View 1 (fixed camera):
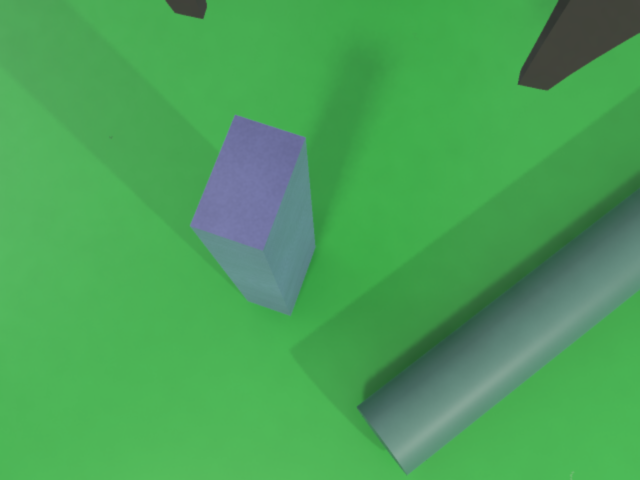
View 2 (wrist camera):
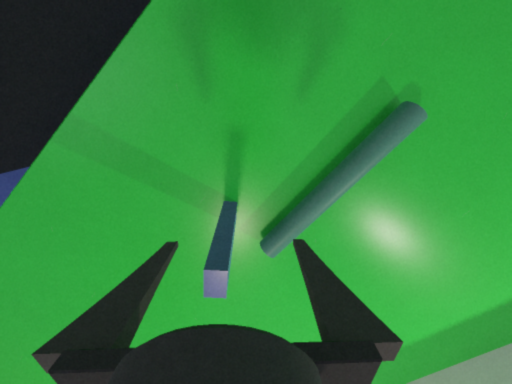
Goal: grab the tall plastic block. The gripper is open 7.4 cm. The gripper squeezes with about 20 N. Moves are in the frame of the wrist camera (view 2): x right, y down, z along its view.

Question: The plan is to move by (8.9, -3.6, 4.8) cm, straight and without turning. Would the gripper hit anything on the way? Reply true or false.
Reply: false
